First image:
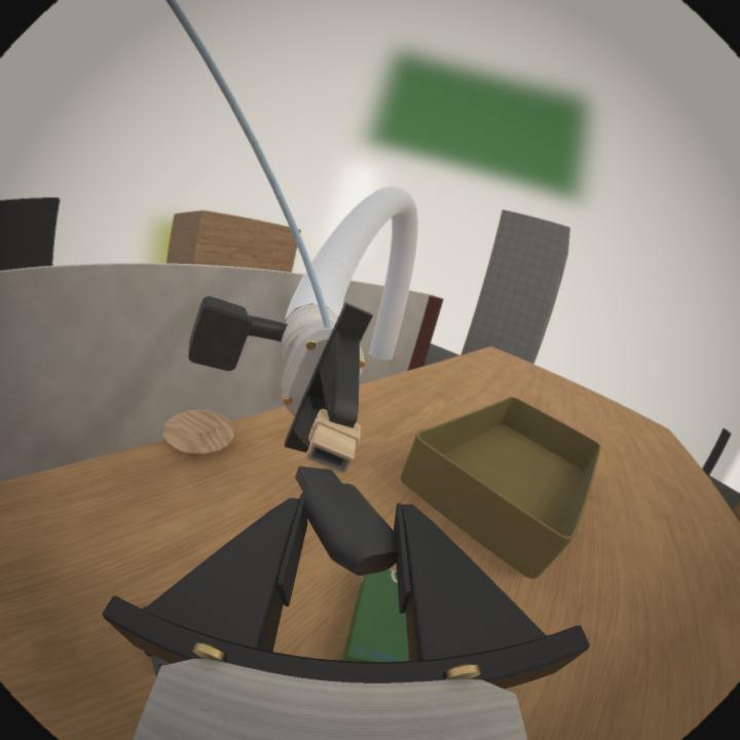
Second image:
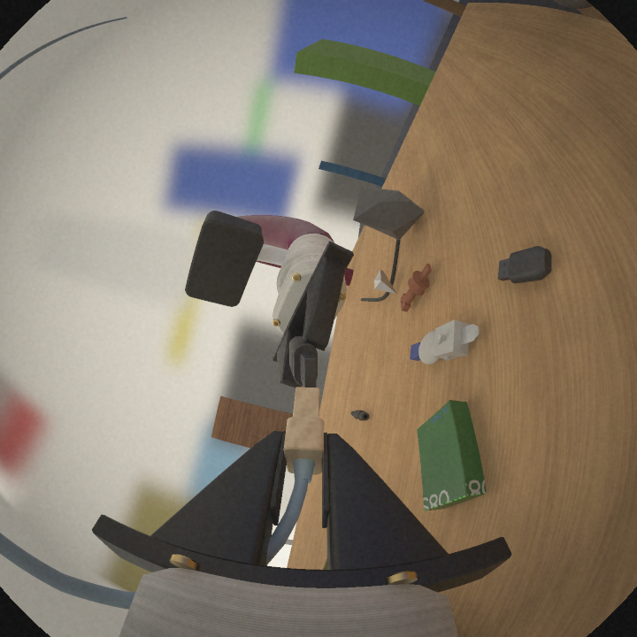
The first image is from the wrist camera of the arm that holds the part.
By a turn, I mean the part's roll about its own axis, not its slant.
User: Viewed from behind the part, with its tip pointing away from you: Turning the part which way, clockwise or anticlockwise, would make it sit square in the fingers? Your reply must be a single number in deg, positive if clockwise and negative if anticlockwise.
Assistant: -22
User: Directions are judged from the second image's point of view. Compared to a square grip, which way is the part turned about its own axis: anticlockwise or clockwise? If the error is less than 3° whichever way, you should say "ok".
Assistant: anticlockwise
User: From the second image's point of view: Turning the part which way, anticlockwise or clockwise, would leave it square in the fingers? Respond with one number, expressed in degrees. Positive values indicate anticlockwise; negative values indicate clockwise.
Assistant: -22
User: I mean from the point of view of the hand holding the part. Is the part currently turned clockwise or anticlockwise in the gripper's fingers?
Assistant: clockwise
